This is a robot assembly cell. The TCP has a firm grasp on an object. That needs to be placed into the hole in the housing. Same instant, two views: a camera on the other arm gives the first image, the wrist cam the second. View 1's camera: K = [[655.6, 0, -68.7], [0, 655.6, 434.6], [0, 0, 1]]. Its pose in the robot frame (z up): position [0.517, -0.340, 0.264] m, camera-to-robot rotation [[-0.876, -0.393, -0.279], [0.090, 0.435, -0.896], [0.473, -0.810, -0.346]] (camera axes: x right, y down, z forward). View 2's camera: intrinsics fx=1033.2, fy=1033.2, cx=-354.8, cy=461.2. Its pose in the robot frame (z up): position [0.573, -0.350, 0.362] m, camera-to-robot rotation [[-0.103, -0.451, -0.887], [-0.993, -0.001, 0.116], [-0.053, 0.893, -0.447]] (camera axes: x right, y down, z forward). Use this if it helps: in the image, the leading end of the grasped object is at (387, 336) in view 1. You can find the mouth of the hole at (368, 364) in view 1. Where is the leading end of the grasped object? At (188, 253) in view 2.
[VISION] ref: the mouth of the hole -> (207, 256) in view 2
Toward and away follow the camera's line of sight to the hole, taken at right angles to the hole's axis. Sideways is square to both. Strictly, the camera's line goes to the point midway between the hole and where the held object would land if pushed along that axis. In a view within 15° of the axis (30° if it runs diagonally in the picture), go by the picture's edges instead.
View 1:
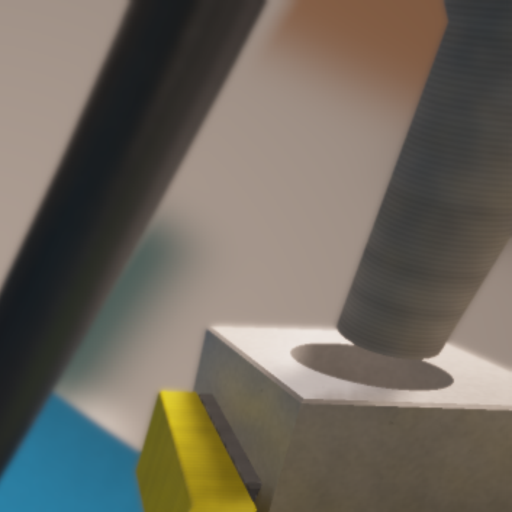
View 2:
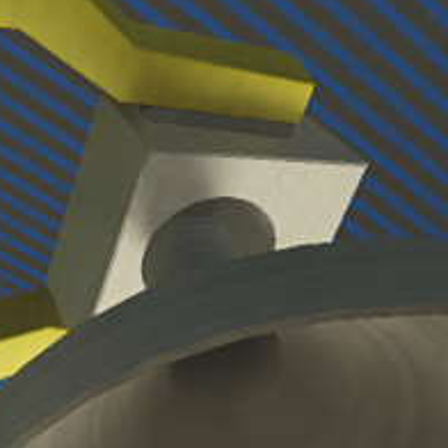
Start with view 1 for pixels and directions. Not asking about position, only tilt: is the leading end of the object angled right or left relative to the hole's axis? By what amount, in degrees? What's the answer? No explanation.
left, 6 degrees
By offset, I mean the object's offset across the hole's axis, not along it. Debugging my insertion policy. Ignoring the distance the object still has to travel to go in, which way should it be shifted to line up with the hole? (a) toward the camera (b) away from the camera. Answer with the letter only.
b
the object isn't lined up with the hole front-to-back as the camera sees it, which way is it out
forward, toward the camera
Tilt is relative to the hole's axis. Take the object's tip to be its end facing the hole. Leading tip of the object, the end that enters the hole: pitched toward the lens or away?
Away
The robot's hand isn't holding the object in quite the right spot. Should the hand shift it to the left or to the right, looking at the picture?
It should shift it to the left.
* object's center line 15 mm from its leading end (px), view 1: (452, 200)
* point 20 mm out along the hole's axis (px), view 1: (426, 191)
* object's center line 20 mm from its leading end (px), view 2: (211, 323)
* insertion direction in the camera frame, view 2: [0.09, -0.60, 0.80]
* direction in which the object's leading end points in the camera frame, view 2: [0.27, -0.57, 0.78]
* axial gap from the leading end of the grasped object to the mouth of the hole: 5.0 mm
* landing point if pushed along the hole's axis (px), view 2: (176, 238)
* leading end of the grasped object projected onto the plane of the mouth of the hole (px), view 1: (373, 378)
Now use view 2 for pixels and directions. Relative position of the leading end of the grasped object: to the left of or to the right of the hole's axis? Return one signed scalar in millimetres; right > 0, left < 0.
-1.6
